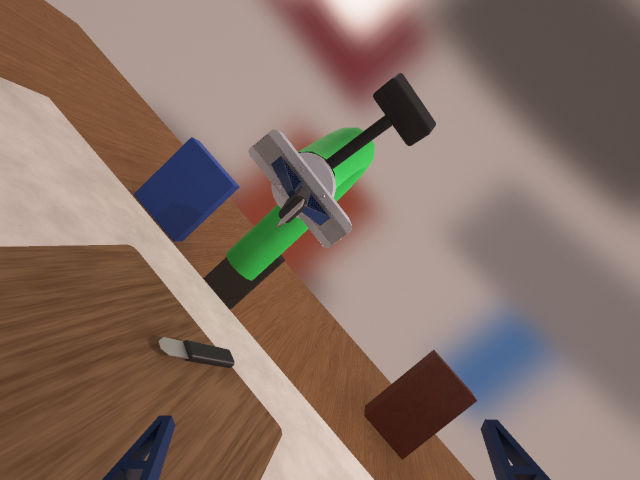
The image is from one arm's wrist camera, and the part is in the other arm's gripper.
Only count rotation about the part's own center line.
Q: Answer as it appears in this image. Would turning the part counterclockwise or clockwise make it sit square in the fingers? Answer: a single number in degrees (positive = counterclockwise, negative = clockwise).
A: -4
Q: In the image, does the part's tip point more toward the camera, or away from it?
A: toward
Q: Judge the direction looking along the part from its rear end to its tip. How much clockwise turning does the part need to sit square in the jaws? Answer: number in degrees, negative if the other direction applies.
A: -4
